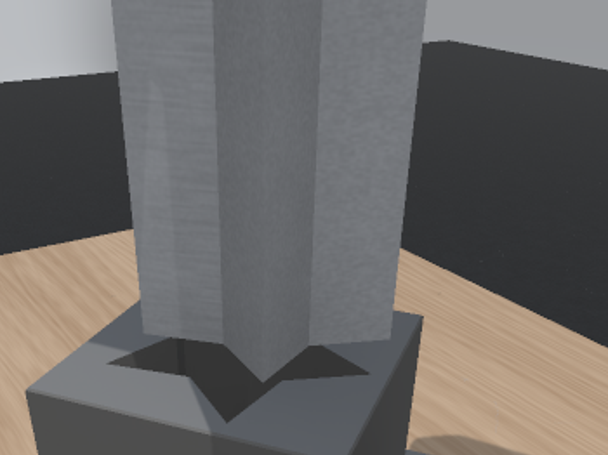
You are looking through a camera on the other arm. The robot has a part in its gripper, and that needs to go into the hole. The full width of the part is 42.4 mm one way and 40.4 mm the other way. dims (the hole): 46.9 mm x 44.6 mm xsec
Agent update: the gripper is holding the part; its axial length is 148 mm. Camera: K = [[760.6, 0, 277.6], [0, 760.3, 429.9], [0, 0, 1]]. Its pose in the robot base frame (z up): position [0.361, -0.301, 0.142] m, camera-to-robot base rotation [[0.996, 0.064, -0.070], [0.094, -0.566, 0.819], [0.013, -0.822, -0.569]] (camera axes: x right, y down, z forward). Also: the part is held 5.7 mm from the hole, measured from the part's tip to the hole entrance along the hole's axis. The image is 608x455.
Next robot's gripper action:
Move the part 4.8 mm left. Then slide it straight in.
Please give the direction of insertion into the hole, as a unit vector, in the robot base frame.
[0.00, 0.00, -1.00]
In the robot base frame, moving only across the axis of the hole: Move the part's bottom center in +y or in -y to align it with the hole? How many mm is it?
-y, 1.1 mm
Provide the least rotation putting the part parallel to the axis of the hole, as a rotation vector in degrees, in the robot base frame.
[0, 0, 0]
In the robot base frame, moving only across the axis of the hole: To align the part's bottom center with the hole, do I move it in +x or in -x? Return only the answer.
-x
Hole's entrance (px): x=241, y=348
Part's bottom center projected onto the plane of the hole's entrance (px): x=267, y=346
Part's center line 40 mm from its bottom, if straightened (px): x=269, y=76
